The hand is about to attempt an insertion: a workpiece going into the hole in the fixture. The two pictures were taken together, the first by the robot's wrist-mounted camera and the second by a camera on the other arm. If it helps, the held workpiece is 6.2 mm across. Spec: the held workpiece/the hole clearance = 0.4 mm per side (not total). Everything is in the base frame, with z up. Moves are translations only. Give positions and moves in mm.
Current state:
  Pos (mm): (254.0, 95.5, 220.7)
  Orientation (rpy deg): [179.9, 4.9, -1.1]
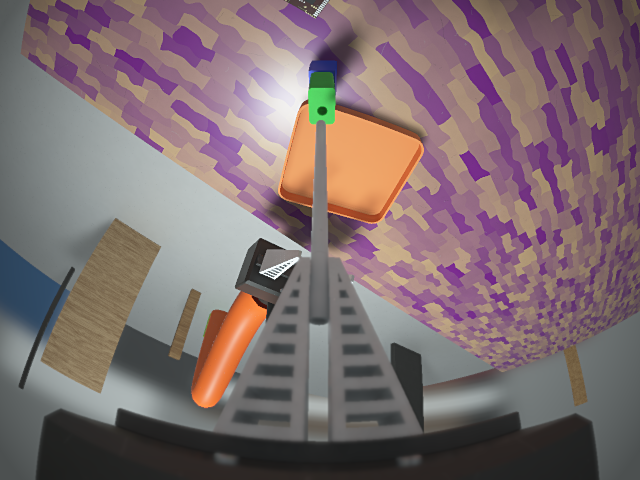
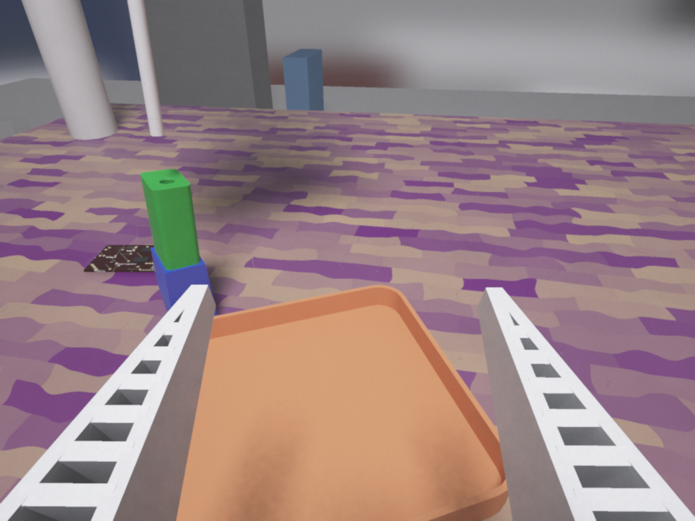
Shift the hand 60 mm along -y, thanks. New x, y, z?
(254.0, 35.5, 220.7)
